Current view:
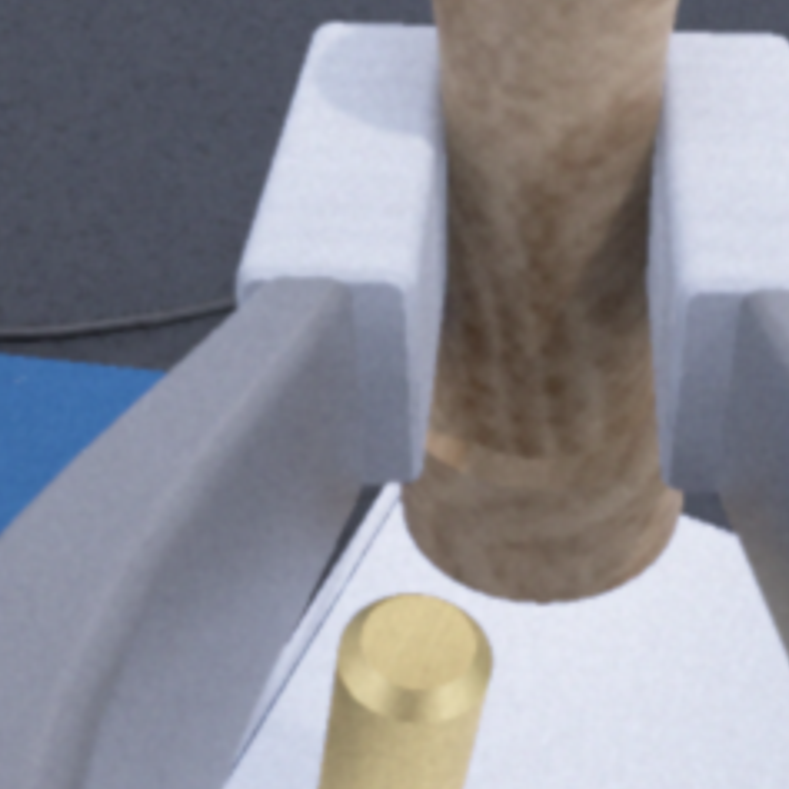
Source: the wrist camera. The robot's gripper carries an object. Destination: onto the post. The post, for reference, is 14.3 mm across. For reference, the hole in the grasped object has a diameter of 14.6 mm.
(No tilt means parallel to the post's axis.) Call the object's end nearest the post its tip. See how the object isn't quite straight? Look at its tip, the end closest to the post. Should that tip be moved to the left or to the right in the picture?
Left

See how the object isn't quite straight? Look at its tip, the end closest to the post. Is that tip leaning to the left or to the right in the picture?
Right

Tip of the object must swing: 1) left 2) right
1

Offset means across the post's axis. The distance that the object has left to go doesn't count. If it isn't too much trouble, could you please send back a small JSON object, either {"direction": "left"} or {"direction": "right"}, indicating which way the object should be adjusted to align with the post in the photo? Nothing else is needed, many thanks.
{"direction": "left"}

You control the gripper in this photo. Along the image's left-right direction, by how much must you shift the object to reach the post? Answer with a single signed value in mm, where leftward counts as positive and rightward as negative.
+7 mm

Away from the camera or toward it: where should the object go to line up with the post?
Away from it

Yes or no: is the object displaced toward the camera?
Yes
